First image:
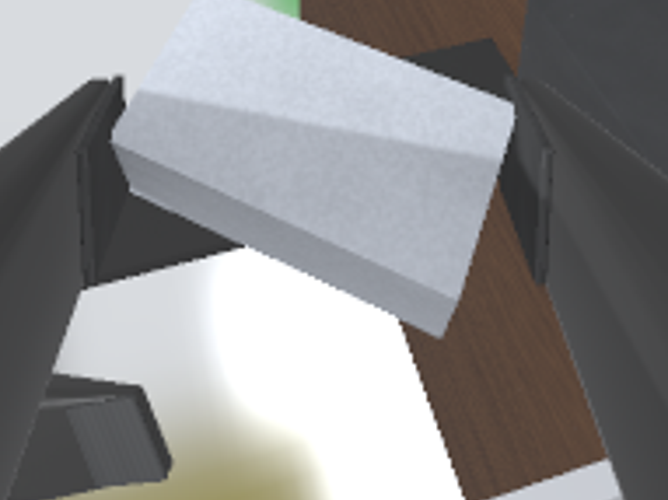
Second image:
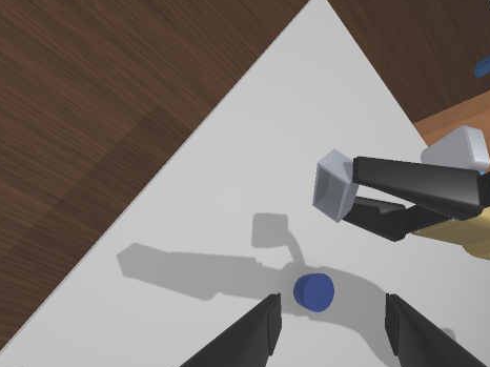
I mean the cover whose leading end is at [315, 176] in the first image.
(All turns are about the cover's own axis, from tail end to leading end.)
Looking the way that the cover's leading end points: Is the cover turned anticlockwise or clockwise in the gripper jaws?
Clockwise
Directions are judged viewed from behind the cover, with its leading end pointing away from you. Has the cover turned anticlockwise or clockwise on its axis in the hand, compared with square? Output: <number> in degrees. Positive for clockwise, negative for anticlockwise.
+24
